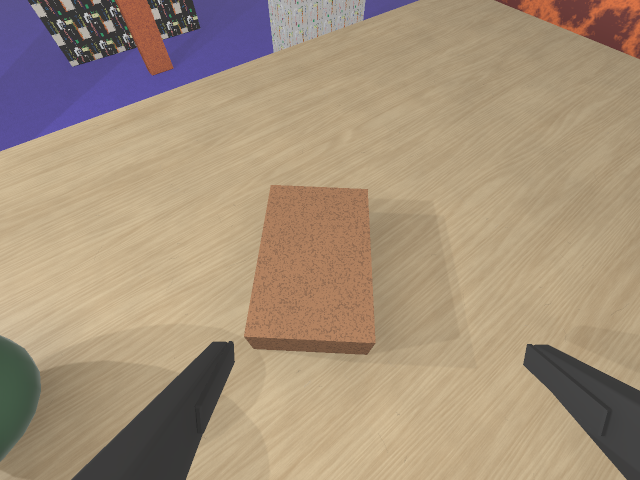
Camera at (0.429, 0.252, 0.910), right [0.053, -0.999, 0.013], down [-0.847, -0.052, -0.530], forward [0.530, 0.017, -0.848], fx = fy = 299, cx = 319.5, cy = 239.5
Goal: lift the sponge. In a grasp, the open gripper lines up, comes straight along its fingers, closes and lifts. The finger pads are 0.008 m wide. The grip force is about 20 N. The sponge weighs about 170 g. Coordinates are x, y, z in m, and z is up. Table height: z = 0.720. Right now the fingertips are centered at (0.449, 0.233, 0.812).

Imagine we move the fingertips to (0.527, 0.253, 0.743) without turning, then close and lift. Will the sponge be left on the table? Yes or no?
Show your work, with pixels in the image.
Open fingertips: (252, 247) and (392, 248)
Their height above the table: 0.023 m
Way in: clear.
The fingers overlap it by 0.013 m from their tips.
Width at the pads: 0.069 m
Once gripped, the pads press on it head-on.
Weight: about 170 g
Center of mass: (315, 262)
The pads can hold that.
Answer: No

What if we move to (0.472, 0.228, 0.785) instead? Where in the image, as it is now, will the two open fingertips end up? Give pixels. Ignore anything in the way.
(271, 311) and (483, 313)

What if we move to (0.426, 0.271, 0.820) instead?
(57, 430) and (419, 433)

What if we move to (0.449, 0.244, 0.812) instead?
(200, 349) and (490, 352)

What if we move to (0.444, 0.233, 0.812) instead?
(230, 370) and (529, 373)
